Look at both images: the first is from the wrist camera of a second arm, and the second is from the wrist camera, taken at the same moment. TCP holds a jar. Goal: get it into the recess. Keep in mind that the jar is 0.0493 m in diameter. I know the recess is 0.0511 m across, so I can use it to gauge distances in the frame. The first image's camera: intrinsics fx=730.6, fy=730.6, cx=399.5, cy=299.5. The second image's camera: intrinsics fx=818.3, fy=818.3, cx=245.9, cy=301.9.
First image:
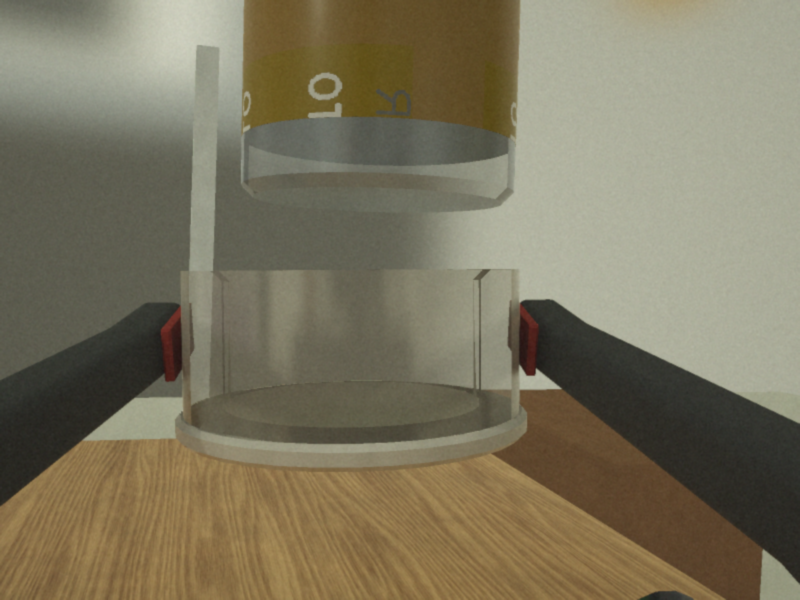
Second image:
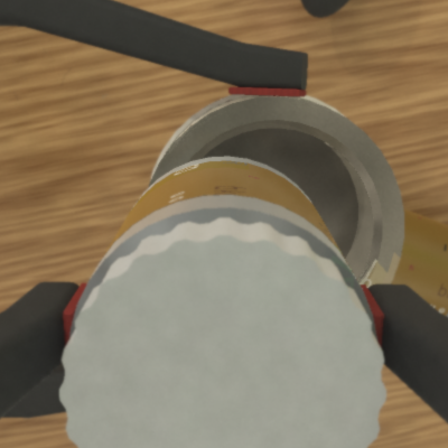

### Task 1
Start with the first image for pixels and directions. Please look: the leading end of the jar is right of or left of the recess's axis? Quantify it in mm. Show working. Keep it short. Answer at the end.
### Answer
Leading end at (378, 201), recess at (352, 270)
Gap along the axis ≈ 12.5 mm
Pushed straight in, it lands at (378, 269)
Its miss has a component of 26.1 px right
Scale that way ≈ 5.21 px/mm
Offset = 26.1 / 5.21 = 5.0 mm
=> right, 5.0 mm
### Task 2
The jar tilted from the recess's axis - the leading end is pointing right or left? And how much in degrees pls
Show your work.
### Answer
Leading end at (378, 201)
30 mm back along its center line: (382, 36)
If it were straight, that would be at (376, 36)
The difference has a component of 5.3 px right
At about 5.5 px/mm, that's 5.3 / 5.5 = 1.0 mm
Its tail end leans asin(1.0 / 30) = 2° that way, so its leading end points left
=> left, 2°
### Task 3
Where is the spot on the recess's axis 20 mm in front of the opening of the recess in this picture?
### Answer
(351, 169)
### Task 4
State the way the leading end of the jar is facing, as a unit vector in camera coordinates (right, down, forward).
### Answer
[-0.03, 1.00, 0.04]
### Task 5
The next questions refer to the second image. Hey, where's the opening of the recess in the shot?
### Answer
(273, 232)
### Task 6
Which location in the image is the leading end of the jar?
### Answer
(224, 260)
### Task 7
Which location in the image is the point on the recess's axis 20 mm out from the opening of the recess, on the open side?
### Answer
(278, 247)
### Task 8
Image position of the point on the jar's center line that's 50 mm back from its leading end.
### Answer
(224, 327)
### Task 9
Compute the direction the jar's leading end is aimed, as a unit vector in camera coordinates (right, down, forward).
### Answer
[-0.02, -0.29, 0.96]
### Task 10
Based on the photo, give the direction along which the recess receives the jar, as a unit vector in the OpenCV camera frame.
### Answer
[-0.02, -0.26, 0.97]
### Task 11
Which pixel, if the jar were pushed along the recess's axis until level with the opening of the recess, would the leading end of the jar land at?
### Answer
(224, 249)
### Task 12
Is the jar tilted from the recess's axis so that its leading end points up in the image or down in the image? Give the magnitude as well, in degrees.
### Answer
up, 2°
